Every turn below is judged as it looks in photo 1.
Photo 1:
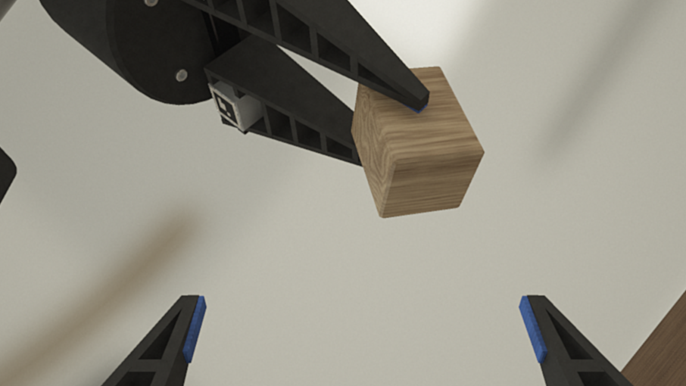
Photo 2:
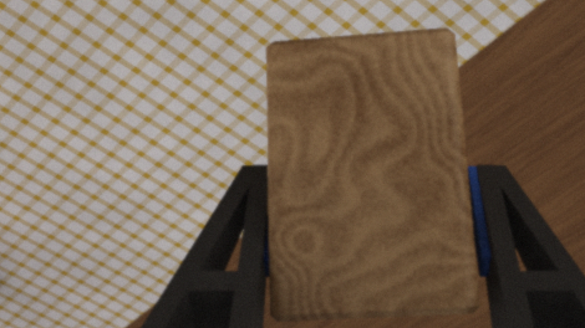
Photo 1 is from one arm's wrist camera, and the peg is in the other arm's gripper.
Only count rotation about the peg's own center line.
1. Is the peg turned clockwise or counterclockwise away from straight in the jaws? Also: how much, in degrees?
Clockwise, 8 deg

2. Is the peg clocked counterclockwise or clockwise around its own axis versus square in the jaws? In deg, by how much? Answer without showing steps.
Clockwise, 8 deg
